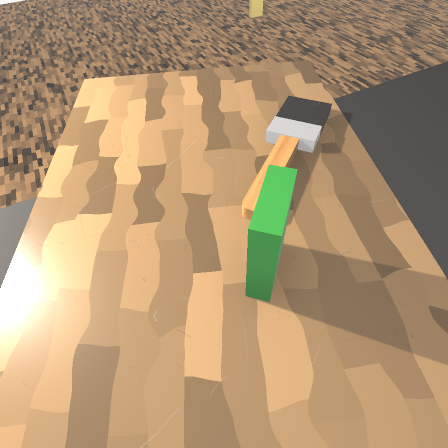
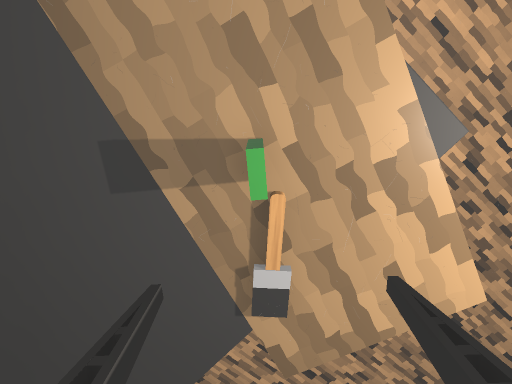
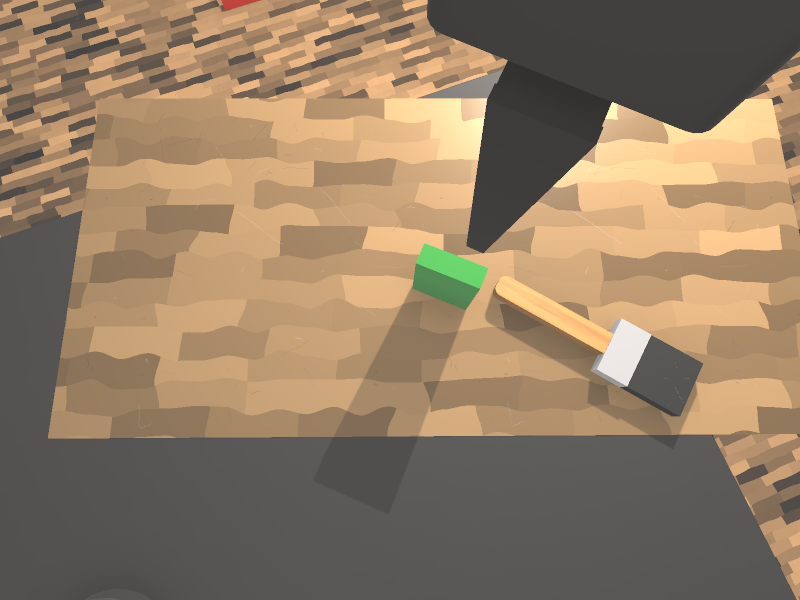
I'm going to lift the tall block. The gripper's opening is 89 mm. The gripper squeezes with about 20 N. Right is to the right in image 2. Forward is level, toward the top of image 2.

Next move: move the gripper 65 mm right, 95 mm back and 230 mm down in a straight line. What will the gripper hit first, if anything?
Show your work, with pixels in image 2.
Path of the gripper's tip: (273, 287) to (314, 238)
Height above the table: 224 mm to -6 mm
After 238 mm, a finger hits the paintbrush at (272, 239).
Answer: The paintbrush
